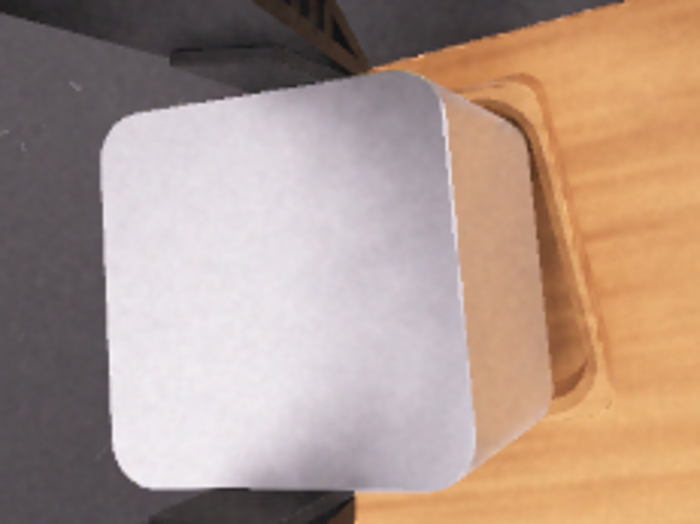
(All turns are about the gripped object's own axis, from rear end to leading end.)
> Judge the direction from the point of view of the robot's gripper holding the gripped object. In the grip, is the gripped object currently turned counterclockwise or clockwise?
counterclockwise
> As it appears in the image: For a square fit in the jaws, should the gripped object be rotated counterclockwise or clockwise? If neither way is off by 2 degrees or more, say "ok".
clockwise
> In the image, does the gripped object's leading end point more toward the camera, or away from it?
away
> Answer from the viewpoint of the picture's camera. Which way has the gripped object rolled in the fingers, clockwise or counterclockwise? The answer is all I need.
counterclockwise
